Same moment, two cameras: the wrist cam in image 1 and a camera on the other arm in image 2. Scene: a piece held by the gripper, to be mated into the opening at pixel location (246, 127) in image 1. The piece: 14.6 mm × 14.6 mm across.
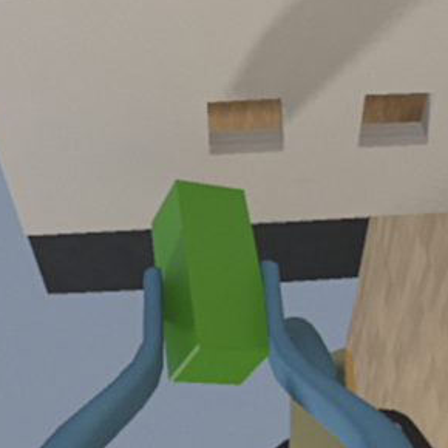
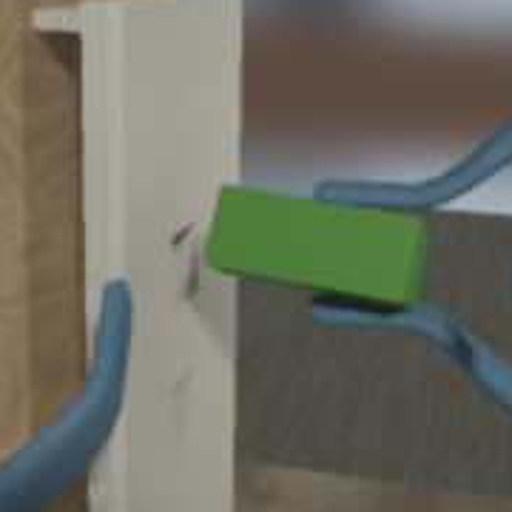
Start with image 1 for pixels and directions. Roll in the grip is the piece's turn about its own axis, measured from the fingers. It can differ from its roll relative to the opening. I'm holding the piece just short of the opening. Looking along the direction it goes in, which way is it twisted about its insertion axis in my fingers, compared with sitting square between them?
Clockwise
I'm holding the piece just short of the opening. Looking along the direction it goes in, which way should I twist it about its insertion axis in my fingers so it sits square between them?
Counterclockwise
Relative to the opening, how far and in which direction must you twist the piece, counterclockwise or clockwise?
Twist it 24° counterclockwise.
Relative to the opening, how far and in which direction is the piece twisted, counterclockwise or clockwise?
It's twisted 24° clockwise.
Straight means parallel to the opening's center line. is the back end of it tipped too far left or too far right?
right
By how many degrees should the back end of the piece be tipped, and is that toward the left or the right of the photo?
5°, toward the left.
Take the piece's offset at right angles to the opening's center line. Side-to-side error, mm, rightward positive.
-11 mm
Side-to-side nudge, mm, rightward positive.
11 mm
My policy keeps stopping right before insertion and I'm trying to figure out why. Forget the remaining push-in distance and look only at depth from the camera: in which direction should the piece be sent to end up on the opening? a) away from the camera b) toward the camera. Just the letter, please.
b
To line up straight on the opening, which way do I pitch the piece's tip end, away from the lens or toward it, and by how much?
Away from the lens, 3°
